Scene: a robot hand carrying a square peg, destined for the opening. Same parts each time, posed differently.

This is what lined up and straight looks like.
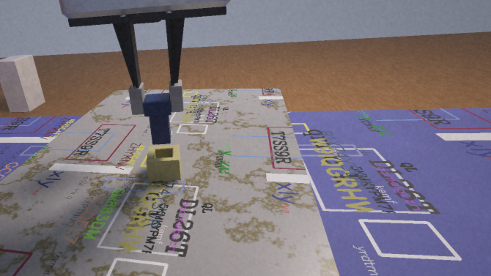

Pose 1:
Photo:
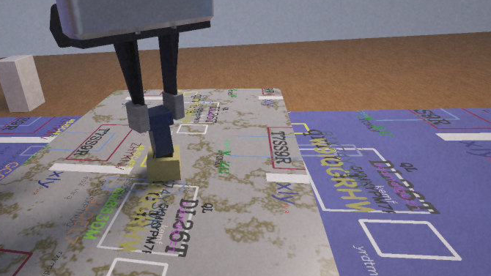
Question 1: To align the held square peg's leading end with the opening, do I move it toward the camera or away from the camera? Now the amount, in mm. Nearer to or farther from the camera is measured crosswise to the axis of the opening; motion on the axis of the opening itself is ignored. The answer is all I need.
0.1 mm toward

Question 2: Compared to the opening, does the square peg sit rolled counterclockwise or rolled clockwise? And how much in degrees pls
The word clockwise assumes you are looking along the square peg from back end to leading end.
22 deg counterclockwise

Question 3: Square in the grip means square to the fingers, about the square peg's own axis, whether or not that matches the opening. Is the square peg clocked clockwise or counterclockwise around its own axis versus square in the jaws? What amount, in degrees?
17 deg clockwise
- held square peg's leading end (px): (163, 152)
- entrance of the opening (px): (163, 152)
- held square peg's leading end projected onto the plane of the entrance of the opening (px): (163, 152)
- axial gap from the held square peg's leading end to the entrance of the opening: 0.8 mm

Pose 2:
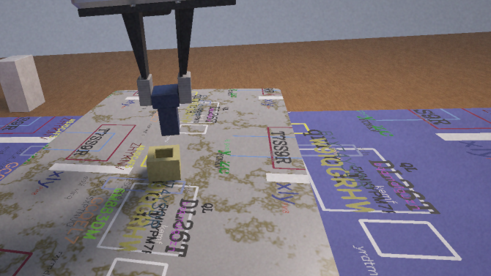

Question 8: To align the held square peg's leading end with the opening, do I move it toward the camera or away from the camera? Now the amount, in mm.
4.0 mm toward

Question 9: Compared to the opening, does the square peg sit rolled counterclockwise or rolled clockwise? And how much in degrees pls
2 deg clockwise

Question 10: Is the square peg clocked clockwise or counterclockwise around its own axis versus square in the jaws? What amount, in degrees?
0 deg
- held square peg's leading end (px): (171, 131)
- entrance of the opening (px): (163, 152)
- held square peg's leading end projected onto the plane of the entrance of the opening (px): (172, 149)
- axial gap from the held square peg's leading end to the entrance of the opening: 19.7 mm

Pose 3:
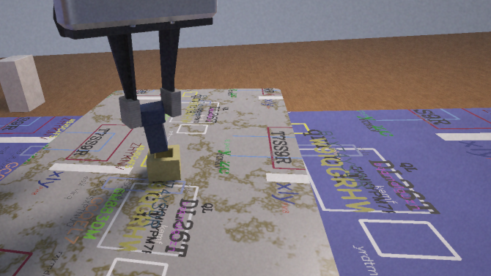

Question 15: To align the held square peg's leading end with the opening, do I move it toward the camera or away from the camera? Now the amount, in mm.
2.0 mm away

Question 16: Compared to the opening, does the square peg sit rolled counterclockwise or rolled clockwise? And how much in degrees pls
3 deg counterclockwise

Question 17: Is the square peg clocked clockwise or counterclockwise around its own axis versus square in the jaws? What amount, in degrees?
31 deg clockwise
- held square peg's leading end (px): (159, 148)
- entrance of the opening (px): (163, 152)
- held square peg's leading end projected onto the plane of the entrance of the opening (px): (160, 154)
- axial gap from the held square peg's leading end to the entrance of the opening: 6.0 mm

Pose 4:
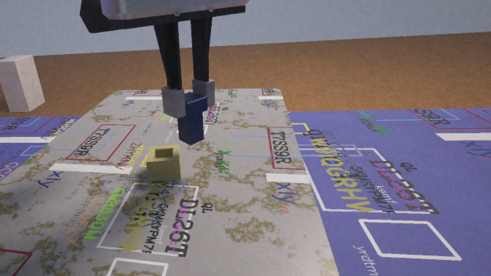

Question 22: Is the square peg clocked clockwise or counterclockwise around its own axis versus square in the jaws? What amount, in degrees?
0 deg
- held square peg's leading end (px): (191, 140)
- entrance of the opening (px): (163, 152)
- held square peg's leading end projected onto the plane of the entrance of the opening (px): (192, 150)
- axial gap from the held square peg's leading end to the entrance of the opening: 11.2 mm

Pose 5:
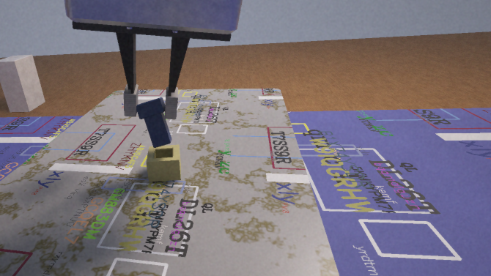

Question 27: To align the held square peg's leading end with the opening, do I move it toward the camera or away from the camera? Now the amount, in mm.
1.6 mm toward

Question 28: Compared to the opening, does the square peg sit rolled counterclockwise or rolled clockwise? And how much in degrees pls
0 deg

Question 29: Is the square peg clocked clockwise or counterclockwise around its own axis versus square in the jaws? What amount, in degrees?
5 deg clockwise
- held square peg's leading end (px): (163, 144)
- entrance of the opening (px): (163, 152)
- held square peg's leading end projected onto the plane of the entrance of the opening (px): (164, 152)
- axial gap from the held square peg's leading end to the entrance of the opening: 8.5 mm

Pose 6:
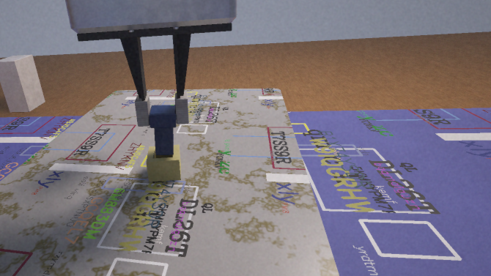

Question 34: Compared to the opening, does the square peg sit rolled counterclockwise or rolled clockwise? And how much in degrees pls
0 deg

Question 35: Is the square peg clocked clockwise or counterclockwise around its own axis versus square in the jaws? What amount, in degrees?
0 deg
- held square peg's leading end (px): (165, 151)
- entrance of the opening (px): (163, 152)
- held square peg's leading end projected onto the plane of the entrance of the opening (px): (165, 152)
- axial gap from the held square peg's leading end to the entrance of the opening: 1.6 mm

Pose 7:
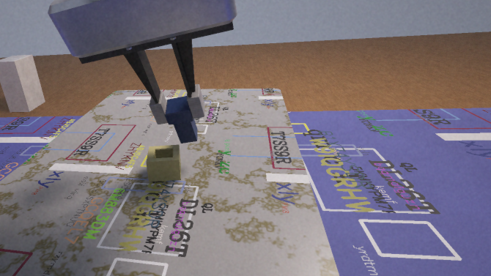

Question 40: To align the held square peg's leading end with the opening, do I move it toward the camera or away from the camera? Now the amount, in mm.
17.7 mm toward
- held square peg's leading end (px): (189, 137)
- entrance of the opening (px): (163, 152)
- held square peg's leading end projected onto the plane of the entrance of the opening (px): (189, 142)
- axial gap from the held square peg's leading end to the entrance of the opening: 5.7 mm
